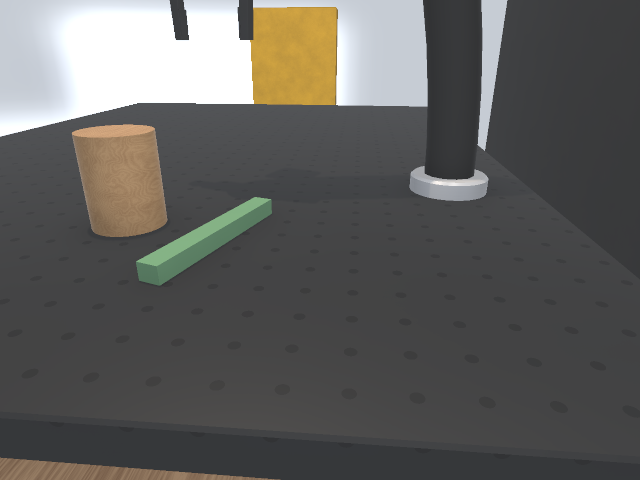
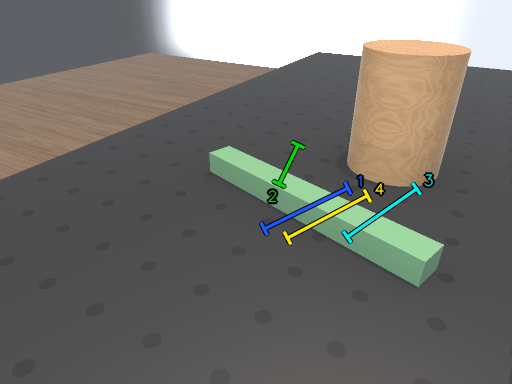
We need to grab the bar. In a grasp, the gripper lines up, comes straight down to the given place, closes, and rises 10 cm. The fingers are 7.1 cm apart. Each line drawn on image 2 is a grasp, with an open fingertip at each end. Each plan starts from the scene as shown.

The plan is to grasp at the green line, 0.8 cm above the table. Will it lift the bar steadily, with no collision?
No

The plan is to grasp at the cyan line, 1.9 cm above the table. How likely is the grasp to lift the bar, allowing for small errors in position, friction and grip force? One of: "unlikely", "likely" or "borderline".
unlikely
